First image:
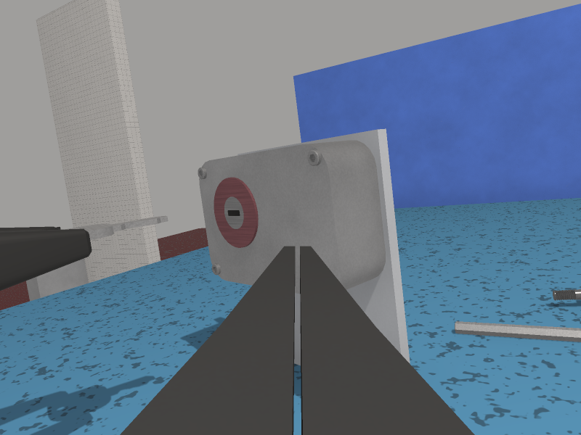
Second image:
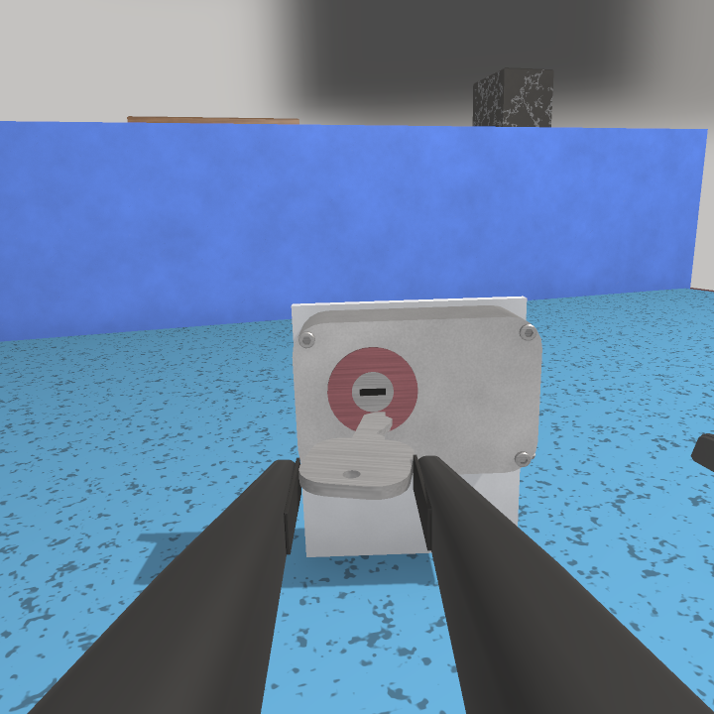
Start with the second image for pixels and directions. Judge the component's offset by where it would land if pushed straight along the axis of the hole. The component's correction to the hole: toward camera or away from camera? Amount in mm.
Away from camera, 3.0 mm.

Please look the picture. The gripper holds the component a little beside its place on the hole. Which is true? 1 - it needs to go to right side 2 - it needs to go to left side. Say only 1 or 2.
2

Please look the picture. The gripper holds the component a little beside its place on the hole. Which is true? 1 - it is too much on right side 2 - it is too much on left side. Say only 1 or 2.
1

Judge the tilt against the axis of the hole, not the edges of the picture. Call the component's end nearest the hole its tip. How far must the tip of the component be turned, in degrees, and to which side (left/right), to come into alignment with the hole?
12 degrees, left

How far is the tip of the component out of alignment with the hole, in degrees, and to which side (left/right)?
12 degrees, right
